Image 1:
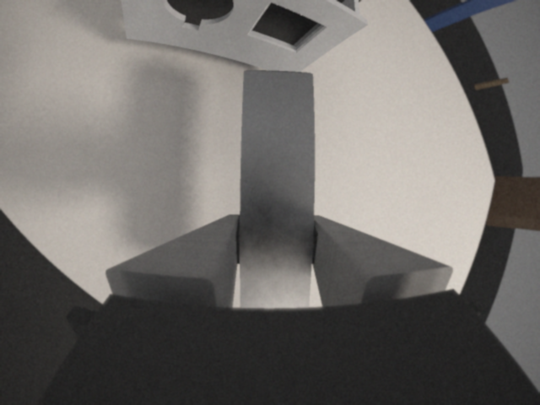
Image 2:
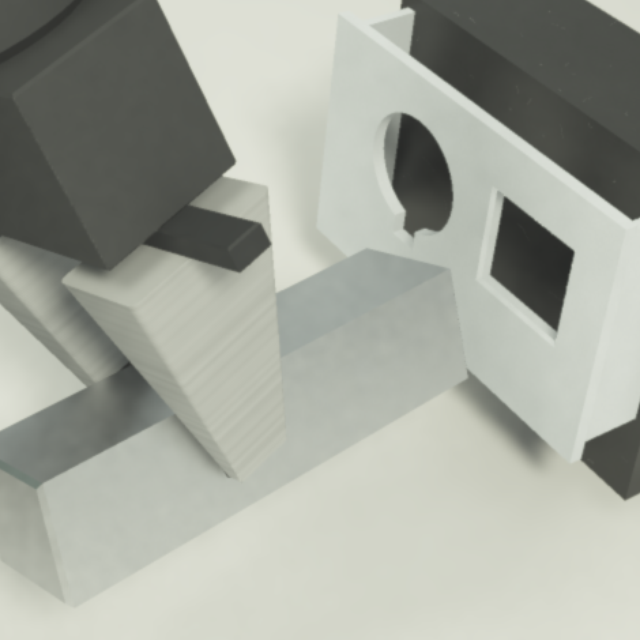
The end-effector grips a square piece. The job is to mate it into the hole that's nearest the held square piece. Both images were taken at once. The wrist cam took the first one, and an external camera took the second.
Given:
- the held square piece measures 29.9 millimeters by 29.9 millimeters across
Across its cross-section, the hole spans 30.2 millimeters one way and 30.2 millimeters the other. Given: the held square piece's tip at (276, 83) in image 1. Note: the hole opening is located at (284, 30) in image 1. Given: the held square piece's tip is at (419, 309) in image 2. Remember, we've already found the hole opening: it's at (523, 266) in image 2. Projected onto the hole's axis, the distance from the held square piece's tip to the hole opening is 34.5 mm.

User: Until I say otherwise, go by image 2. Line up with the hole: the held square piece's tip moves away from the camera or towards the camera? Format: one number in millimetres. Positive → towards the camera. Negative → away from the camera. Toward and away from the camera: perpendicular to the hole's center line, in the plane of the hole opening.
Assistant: +0.8
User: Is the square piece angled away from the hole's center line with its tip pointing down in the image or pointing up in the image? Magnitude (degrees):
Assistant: up, 6 deg
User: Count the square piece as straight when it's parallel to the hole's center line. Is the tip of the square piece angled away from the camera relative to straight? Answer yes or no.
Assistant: yes
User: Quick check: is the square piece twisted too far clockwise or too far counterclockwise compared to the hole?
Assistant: counterclockwise
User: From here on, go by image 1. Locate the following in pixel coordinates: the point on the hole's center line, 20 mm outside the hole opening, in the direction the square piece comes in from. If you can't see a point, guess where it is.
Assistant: (280, 58)
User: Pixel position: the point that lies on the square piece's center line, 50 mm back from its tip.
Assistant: (275, 185)
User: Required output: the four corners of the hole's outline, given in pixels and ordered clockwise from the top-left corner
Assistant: (270, 3), (324, 27), (295, 51), (249, 34)
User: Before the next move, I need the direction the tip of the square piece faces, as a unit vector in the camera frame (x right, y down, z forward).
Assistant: [0.02, -1.00, -0.05]
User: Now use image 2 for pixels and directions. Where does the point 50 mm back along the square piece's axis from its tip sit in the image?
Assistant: (272, 389)
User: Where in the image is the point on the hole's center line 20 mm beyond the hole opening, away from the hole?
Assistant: (464, 289)
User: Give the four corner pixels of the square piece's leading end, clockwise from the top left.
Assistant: (374, 251), (450, 270), (467, 370), (391, 346)
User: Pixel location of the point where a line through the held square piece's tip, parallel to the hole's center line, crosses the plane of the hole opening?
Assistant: (522, 269)
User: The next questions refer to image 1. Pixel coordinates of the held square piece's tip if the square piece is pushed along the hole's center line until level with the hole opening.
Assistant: (284, 31)
